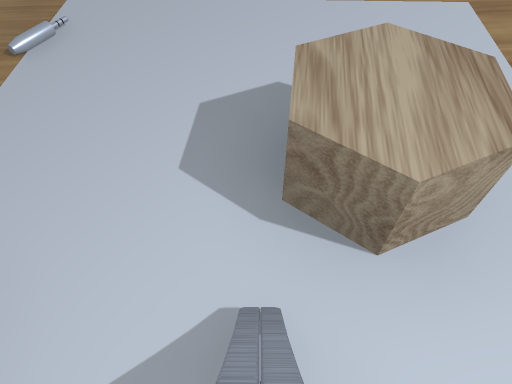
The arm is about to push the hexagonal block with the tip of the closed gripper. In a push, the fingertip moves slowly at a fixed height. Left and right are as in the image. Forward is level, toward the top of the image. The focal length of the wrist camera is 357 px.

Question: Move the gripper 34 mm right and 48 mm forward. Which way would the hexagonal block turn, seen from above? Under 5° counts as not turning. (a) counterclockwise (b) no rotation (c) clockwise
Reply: b
